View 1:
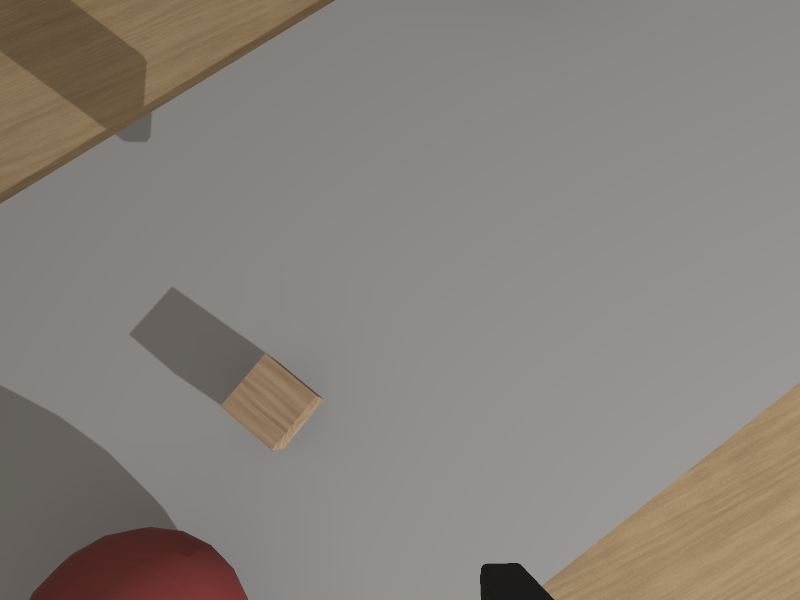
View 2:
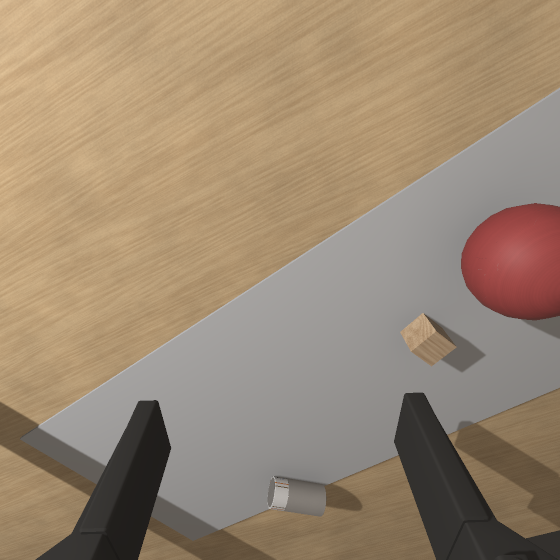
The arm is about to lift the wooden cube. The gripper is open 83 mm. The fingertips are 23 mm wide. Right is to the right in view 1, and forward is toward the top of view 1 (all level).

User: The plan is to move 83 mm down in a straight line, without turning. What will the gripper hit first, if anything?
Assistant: Nothing
